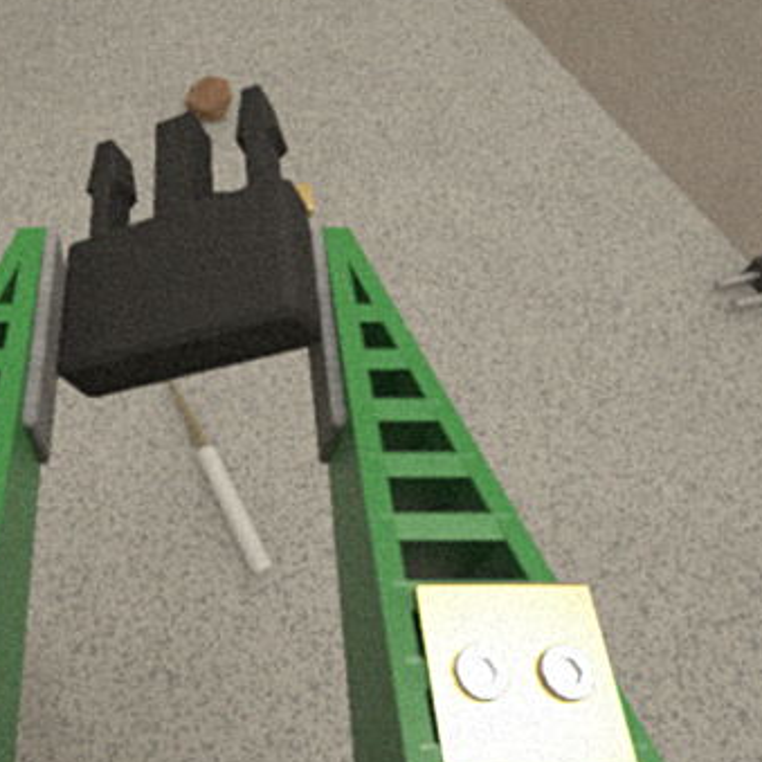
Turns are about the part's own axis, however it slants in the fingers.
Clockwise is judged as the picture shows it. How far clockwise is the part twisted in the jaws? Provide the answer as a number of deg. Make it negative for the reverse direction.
-27
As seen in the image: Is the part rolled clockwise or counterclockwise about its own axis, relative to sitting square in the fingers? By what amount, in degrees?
27° counterclockwise
